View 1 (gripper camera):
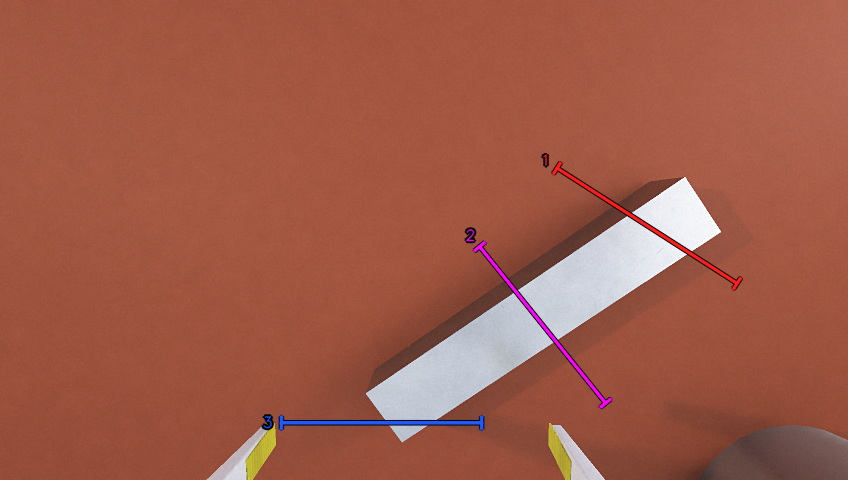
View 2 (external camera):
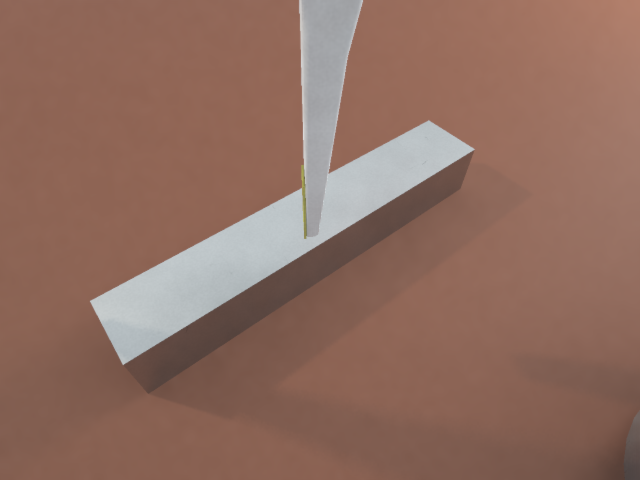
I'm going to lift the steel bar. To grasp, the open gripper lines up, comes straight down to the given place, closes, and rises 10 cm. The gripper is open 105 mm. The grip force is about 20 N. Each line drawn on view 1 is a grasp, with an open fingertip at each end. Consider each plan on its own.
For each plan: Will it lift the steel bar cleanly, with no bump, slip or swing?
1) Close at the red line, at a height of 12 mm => No.
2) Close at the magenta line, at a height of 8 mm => Yes.
